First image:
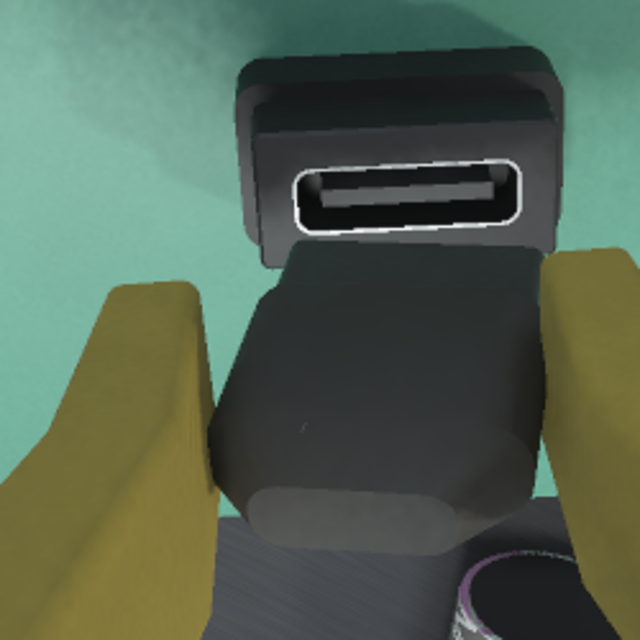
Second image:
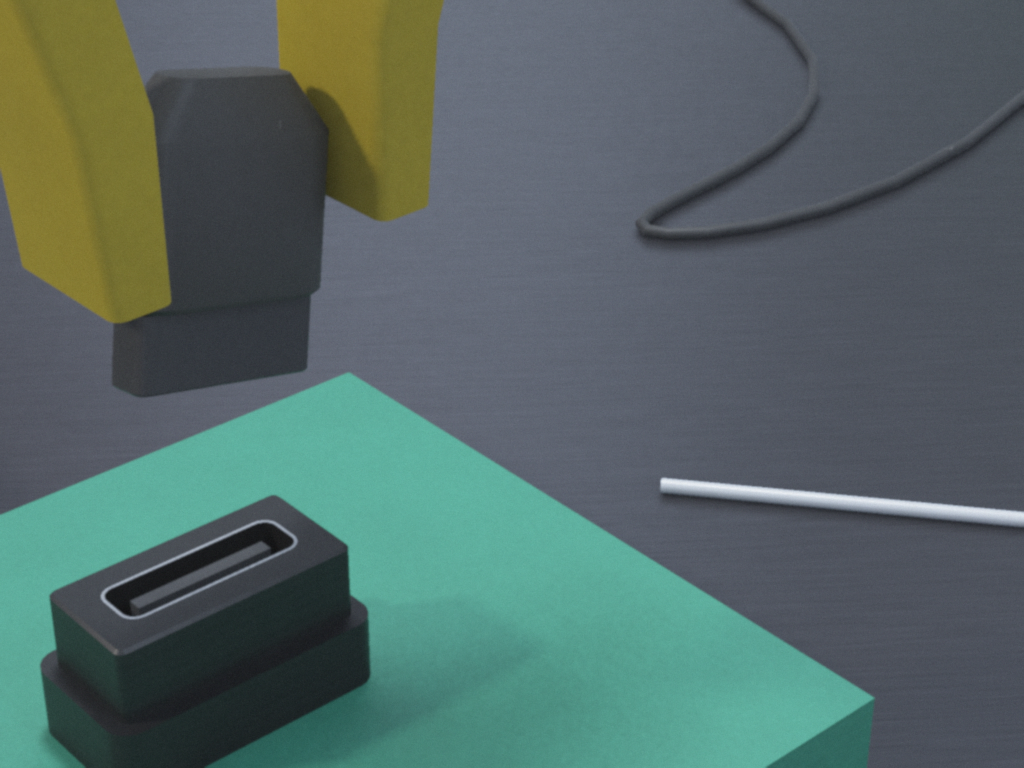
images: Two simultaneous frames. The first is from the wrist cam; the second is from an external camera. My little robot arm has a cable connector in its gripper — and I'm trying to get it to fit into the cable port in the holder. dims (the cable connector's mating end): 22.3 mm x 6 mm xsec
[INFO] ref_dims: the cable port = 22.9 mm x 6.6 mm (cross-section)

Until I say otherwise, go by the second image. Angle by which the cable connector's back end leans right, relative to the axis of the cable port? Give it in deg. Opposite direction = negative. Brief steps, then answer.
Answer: Leading end at (211, 377)
30 mm back along its center line: (223, 96)
If it were straight, that would be at (191, 115)
The difference has a component of 34.4 px right
At about 10.03 px/mm, that's 34.4 / 10.03 = 3.4 mm
Its back end leans asin(3.4 / 30) = 7° that way, so its leading end points left
=> 7

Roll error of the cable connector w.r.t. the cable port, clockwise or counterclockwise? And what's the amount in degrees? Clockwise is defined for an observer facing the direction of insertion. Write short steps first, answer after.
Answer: Across its leading end, its midline runs from (122, 392) to (295, 364)
Matched to the cable port, that would run from (120, 391) to (297, 364)
So it's rolled about 1° counterclockwise
=> counterclockwise, 1 degree

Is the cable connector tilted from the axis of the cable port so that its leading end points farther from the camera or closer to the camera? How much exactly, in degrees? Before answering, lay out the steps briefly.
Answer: If it were straight, the cable connector would be seen about 60° from end-on
It's seen about 74° from end-on
Its back end leans 74 - 60 = 14° farther from the camera, so its leading end points closer to the camera
=> closer, 14 degrees

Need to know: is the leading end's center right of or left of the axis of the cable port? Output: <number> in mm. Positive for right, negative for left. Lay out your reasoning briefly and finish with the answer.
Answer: Leading end at (211, 377), cable port at (201, 568)
Gap along the axis ≈ 26.5 mm
Pushed straight in, it lands at (227, 581)
Its miss has a component of 25.5 px right
Scale that way ≈ 8.95 px/mm
Offset = 25.5 / 8.95 = 2.8 mm
=> 2.8

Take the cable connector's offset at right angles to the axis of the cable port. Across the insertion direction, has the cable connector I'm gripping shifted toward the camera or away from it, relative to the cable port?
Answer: It has shifted toward the camera.

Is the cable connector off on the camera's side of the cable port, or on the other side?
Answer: the camera's side
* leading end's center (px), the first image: (418, 270)
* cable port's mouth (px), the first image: (408, 197)
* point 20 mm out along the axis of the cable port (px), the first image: (422, 280)
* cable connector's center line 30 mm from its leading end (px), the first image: (358, 498)
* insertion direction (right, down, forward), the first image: [-0.07, -0.49, 0.87]
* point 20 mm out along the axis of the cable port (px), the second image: (188, 417)
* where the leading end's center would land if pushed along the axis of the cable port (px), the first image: (399, 160)
